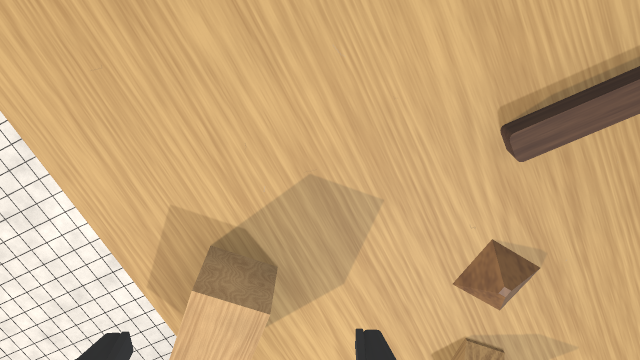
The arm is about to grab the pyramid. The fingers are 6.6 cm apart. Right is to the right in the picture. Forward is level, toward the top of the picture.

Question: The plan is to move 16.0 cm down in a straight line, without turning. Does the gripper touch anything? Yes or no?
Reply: No
